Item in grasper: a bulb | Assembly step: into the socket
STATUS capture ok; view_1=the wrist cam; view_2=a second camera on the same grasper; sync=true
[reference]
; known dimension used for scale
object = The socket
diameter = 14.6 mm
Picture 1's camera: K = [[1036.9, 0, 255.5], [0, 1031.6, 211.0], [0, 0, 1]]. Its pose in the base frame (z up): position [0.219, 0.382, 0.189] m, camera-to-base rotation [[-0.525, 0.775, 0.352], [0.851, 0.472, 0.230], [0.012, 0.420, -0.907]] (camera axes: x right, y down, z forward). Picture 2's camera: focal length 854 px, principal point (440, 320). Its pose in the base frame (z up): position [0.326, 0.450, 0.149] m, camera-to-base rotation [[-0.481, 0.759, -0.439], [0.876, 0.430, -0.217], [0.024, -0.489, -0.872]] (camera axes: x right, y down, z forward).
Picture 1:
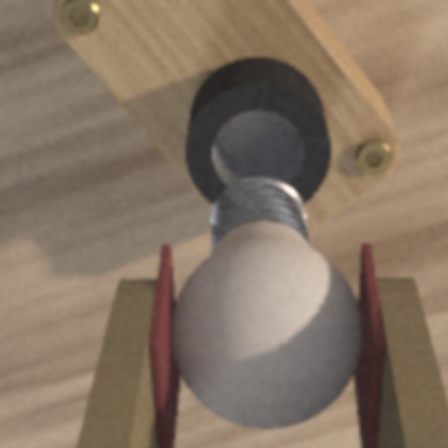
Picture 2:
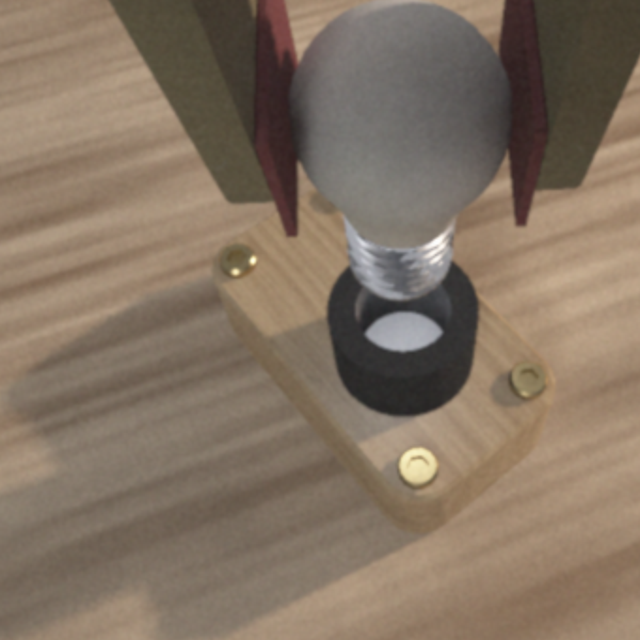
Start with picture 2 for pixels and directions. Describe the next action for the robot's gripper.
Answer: Tilt the bulb's rear end 3.6 degrees away from the viewer, pivoting on its leading end. Move the bulb 0.26 cm away from the viewer. Then guide it straight in.
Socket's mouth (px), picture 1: (258, 153)
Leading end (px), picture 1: (258, 217)
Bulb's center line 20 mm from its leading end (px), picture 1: (263, 292)
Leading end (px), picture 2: (399, 256)
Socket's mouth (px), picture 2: (403, 308)
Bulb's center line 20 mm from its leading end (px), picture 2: (400, 167)
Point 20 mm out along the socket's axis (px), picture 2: (401, 233)
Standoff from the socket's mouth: 1.83 cm
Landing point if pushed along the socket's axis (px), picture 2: (402, 323)
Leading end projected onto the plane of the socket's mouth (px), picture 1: (256, 169)

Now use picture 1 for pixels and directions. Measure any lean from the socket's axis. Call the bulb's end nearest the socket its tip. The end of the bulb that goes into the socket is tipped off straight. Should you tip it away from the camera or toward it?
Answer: away

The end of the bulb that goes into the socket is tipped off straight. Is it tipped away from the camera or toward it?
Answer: toward
